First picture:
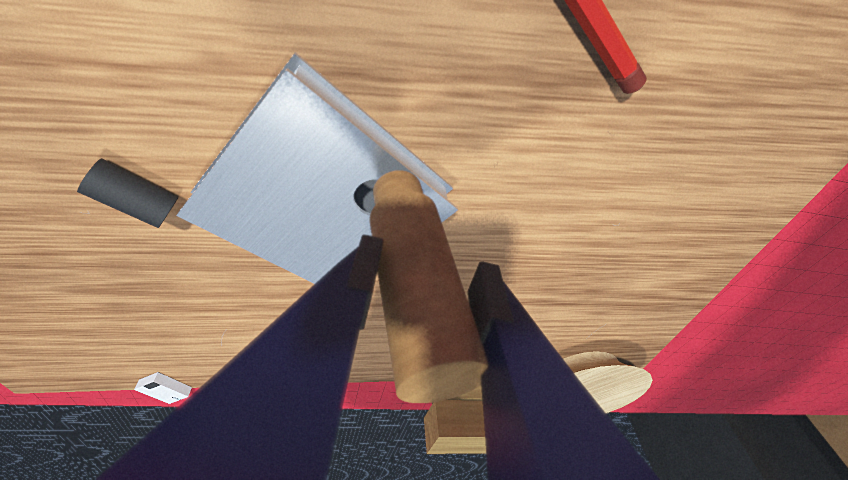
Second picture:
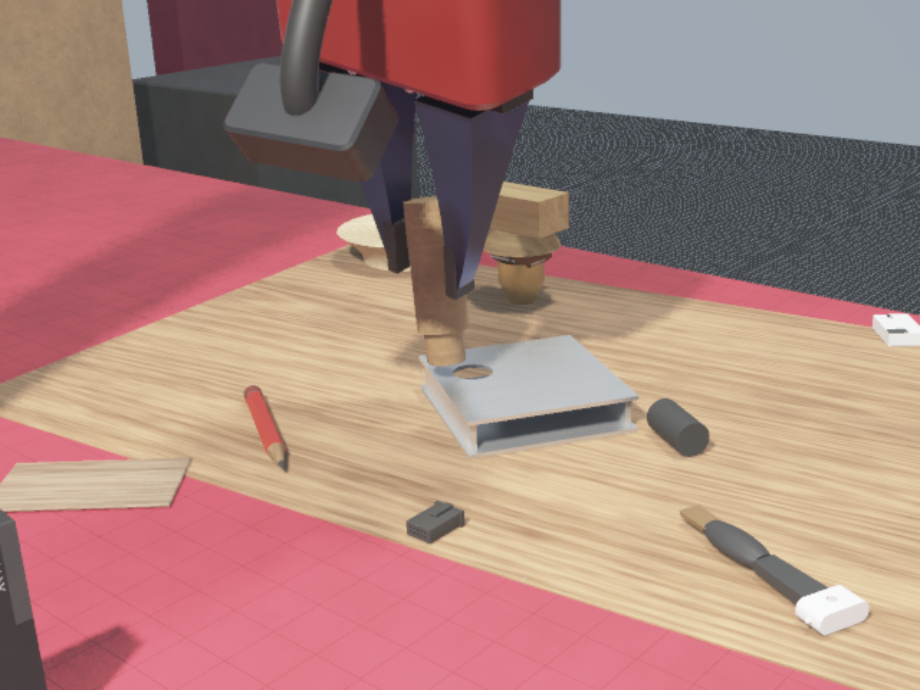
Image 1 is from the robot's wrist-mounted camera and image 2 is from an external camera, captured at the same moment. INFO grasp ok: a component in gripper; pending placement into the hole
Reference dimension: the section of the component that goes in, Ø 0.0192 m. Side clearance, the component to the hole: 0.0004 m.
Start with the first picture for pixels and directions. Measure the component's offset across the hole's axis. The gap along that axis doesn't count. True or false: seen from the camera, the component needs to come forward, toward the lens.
False
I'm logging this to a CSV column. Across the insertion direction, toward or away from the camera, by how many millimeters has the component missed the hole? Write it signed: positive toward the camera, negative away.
10.8
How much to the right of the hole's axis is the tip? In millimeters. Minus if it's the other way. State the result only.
+8.3
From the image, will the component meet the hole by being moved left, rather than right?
Yes
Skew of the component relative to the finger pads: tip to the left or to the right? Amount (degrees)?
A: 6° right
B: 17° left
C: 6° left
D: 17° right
B
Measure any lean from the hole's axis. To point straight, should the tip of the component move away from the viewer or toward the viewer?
away
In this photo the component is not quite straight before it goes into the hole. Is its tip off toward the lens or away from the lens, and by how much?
Toward the lens, 5°
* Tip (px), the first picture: [396, 188]
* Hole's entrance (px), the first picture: [376, 198]
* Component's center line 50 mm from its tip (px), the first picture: [421, 292]
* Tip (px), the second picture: [446, 361]
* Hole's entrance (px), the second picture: [473, 371]
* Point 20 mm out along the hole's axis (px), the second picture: [471, 333]
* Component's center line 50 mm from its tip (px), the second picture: [436, 260]
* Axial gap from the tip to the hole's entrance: 8.0 mm
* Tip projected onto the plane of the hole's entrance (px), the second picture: [447, 376]
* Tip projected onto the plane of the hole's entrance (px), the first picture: [396, 177]
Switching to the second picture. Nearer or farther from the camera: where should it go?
farther
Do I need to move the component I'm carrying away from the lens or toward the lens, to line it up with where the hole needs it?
I need to move it away from the lens.
